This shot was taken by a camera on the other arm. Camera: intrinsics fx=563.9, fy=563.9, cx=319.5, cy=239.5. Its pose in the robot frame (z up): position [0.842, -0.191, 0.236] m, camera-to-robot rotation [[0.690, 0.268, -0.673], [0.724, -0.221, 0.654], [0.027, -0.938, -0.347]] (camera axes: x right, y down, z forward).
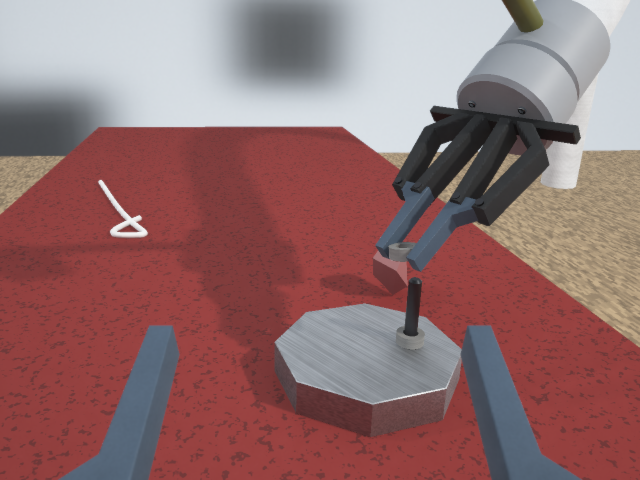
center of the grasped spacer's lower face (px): (404, 257)
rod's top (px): (415, 278)
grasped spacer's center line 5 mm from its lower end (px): (404, 249)
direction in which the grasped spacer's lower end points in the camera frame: [0.08, 0.97, 0.23]
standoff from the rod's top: 18 mm
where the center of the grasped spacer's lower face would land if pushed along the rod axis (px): (402, 286)
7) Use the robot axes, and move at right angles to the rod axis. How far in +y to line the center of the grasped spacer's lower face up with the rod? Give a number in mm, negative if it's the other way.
15
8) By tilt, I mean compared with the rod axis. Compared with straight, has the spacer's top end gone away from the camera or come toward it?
Away
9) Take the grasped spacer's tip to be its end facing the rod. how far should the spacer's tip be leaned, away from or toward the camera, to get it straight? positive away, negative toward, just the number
+6°
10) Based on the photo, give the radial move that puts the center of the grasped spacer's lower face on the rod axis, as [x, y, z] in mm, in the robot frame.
[-1.9, 15.0, 0.0]
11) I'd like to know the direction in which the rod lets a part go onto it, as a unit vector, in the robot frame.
[0.00, 0.00, -1.00]
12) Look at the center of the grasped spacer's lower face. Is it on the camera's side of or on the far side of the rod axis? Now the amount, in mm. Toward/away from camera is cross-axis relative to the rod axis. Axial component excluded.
13 mm to the camera's side
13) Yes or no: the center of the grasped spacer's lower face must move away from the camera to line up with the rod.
yes
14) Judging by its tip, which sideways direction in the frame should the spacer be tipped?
Left
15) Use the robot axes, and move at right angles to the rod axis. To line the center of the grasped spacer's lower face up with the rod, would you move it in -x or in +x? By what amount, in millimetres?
2 mm -x
